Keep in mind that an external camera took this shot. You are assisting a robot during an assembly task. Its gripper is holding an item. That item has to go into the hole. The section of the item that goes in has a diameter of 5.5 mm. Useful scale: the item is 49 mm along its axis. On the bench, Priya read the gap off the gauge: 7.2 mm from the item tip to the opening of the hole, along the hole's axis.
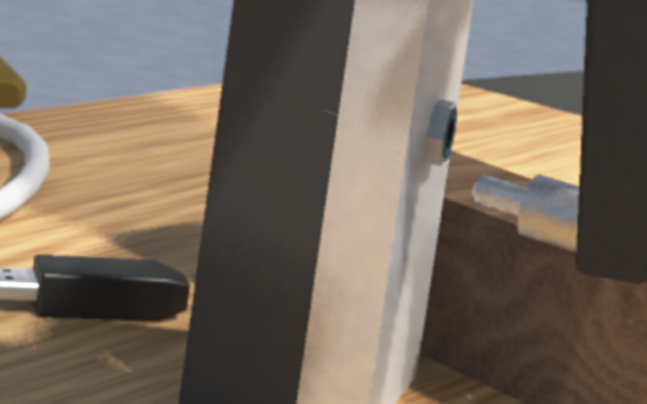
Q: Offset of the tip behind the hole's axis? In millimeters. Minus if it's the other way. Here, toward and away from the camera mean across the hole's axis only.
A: -1.4
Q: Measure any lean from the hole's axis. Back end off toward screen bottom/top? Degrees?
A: Toward screen bottom, 5°
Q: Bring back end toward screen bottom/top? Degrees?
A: Toward screen top, 5°
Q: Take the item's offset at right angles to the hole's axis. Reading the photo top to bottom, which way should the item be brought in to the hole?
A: Toward the top
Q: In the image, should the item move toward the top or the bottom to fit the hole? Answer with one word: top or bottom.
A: top
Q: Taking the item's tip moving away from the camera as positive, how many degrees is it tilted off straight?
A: 11°
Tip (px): (476, 187)
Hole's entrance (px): (449, 134)
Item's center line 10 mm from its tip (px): (525, 203)
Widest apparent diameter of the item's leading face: 20 px
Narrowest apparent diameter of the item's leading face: 7 px
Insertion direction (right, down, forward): [-0.95, -0.17, 0.28]
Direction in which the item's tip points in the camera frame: [-0.86, -0.22, 0.45]
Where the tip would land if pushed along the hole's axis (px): (439, 179)
